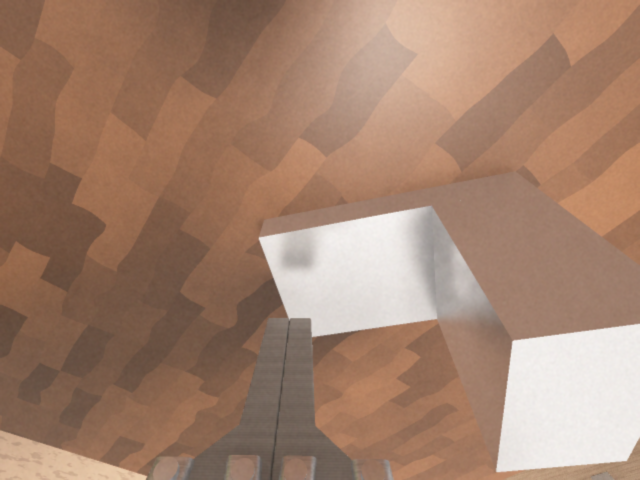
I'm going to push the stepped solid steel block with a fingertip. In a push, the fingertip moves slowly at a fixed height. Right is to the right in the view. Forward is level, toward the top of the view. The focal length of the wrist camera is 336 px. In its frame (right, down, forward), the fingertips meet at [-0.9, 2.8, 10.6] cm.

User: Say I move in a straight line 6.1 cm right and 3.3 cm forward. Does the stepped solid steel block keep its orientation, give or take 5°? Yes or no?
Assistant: No

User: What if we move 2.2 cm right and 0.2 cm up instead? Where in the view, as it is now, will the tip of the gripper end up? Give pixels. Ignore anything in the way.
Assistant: [359, 334]

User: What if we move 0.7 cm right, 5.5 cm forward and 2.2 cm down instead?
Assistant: [313, 134]
